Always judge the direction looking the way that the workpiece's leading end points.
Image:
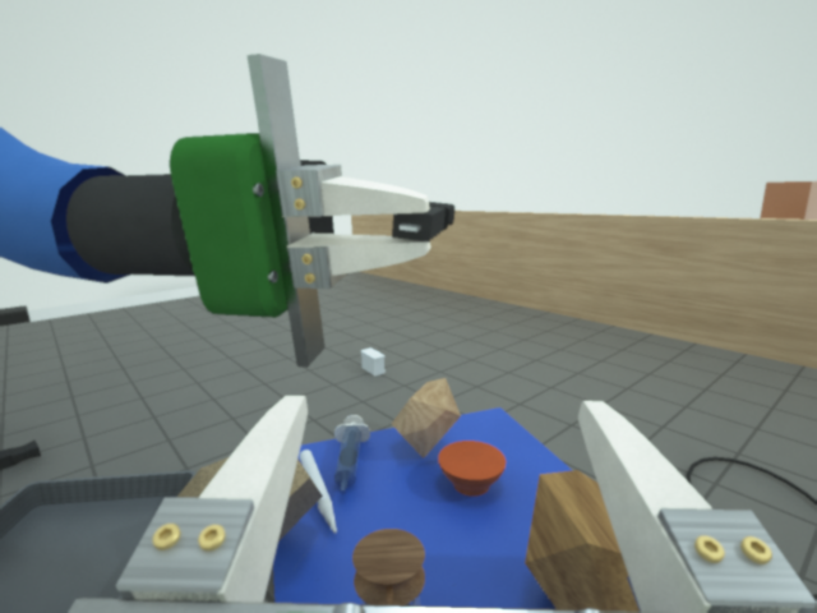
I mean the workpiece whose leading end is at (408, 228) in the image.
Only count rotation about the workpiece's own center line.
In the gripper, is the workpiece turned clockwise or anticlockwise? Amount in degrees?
anticlockwise, 6.7°
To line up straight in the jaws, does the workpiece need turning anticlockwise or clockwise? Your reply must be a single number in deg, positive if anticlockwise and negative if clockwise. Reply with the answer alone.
-6.7
